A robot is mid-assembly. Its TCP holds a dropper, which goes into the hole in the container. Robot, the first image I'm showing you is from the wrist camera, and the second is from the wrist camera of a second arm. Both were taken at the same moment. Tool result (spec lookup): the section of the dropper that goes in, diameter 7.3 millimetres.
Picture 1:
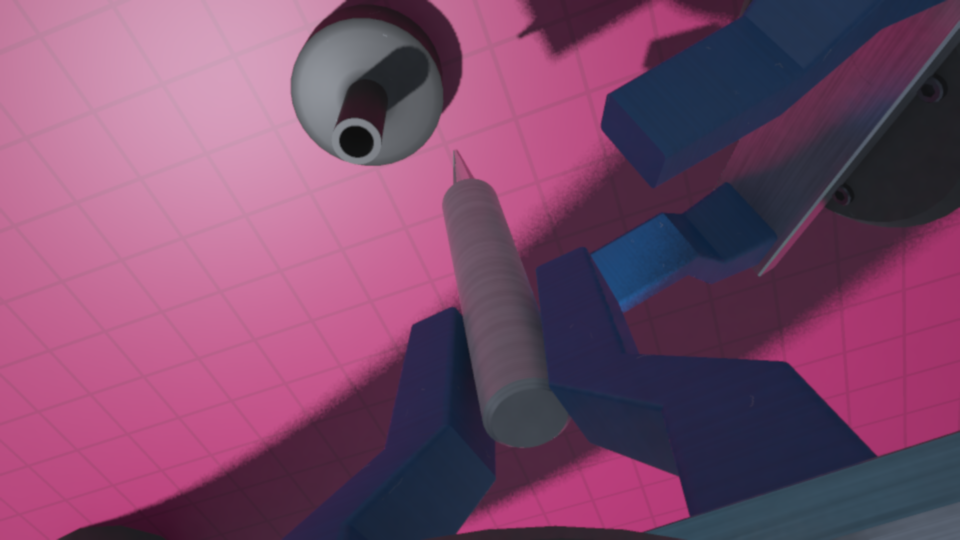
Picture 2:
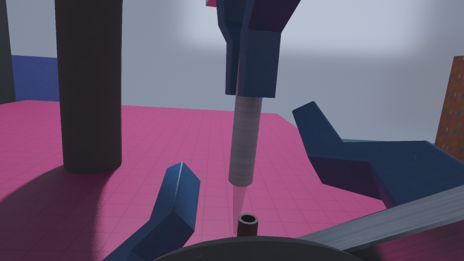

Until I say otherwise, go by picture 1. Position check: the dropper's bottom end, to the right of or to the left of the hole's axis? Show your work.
Tip at (455, 152), hole at (356, 141)
Gap along the axis ≈ 3.8 mm
Pushed straight in, it lands at (455, 146)
Its miss has a component of 98.8 px right
Scale that way ≈ 3.9 px/mm
Offset = 98.8 / 3.9 = 25.3 mm
Final answer: right

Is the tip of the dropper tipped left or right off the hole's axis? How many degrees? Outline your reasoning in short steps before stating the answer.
Tip at (455, 152)
50 mm back along its center line: (481, 244)
If it were straight, that would be at (462, 254)
The difference has a component of 16.8 px right
At about 5.14 px/mm, that's 16.8 / 5.14 = 3.3 mm
Its back end leans asin(3.3 / 50) = 4° that way, so its tip points left
Final answer: 4° left

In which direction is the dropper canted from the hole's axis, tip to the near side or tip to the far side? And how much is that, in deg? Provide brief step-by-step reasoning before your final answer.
If it were straight, the dropper would be seen about 23° from end-on
It's seen about 21° from end-on
Its back end leans 23 - 21 = 2° to the near side, so its tip points to the far side
Final answer: 2° to the far side
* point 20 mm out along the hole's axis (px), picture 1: (348, 175)
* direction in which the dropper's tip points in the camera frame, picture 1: [-0.13, -0.50, 0.86]
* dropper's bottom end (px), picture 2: (234, 234)
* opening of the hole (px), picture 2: (248, 218)
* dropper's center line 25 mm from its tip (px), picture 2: (239, 192)
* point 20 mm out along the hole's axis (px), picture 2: (250, 188)
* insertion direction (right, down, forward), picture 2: [-0.06, 0.98, 0.21]
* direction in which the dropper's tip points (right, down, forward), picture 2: [-0.08, 0.95, 0.29]
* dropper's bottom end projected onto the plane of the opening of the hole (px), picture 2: (234, 240)
